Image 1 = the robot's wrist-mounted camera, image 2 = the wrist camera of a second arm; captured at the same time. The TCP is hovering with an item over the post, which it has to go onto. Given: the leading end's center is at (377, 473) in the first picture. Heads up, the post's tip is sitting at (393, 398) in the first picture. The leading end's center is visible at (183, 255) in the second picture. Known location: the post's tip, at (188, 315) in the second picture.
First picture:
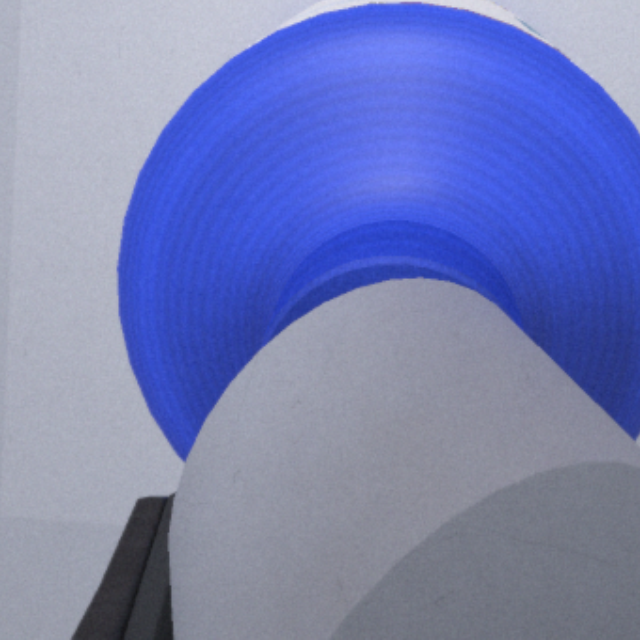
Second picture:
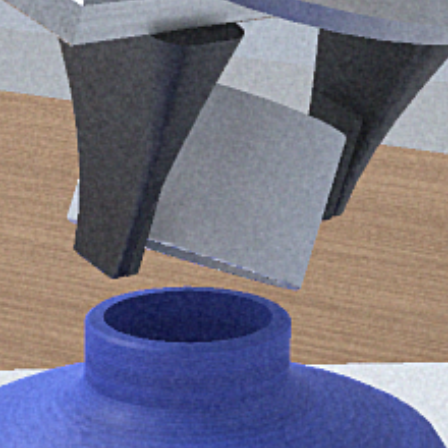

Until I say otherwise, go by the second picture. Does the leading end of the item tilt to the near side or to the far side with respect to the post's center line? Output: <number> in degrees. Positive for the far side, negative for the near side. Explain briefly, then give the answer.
If it were straight, the item would be seen about 74° from end-on
It's seen about 92° from end-on
Its rear end leans 92 - 74 = 18° to the far side, so its leading end points to the near side
So: -18
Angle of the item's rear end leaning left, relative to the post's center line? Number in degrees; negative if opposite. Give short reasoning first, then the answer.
Leading end at (183, 255)
20 mm back along its center line: (223, 126)
If it were straight, that would be at (185, 122)
The difference has a component of 39.0 px right
At about 6.8 px/mm, that's 39.0 / 6.8 = 5.7 mm
Its rear end leans asin(5.7 / 20) = 17° that way, so its leading end points left
So: -17
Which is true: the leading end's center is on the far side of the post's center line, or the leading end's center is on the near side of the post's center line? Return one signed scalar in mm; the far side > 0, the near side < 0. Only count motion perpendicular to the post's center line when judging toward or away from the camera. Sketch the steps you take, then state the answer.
The second picture: leading end at (183, 255), post at (188, 315)
The first picture: leading end at (377, 473), post at (393, 398)
Let g be the gap along the axis, d the offset away from the second picture's camera, and s the offset to the right in the second picture
s ≈ -0.9 mm
In the second picture it looks 8.8 mm out along the axis: 0.95 g + 0.31 d = 8.8
In the first picture it looks 5.7 mm out along the axis: 0.6 g - 0.6 d + 0.54 s = 5.7
Solving: g = 9.5 mm, d = -0.8 mm
So: -0.8
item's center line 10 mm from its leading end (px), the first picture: (422, 570)
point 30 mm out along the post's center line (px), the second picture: (191, 118)
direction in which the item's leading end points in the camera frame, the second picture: [-0.29, 0.95, -0.16]
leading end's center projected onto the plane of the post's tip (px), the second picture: (182, 317)
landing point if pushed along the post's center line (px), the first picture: (383, 398)
